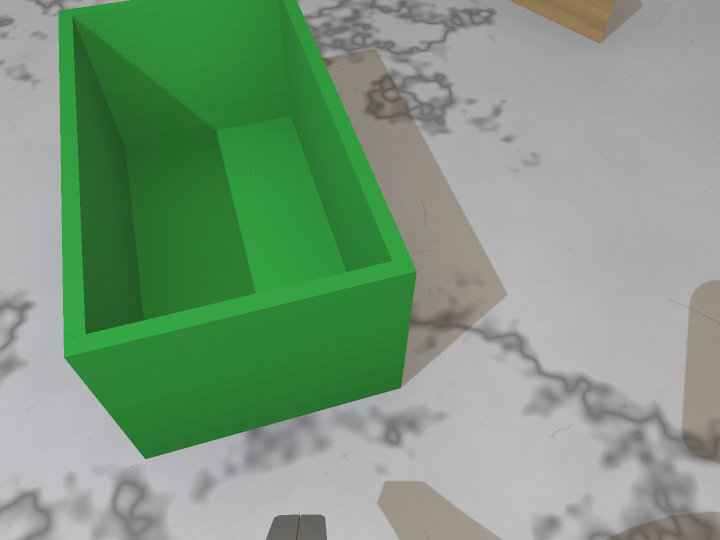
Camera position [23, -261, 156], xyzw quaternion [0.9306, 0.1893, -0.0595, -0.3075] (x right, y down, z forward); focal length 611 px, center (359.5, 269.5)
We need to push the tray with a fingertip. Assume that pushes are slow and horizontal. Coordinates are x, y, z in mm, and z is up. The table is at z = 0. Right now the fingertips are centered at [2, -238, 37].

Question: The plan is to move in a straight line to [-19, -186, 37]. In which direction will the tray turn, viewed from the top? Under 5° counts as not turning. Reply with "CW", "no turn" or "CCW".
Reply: CCW

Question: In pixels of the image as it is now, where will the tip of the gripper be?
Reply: [318, 278]

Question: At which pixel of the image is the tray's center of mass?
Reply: [226, 205]

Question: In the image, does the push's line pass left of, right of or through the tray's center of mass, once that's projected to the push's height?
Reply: Right of it

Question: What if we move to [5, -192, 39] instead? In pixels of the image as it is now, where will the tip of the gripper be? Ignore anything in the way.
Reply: [405, 330]

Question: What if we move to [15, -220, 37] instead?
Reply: [400, 465]

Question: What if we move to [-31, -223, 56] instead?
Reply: [169, 345]
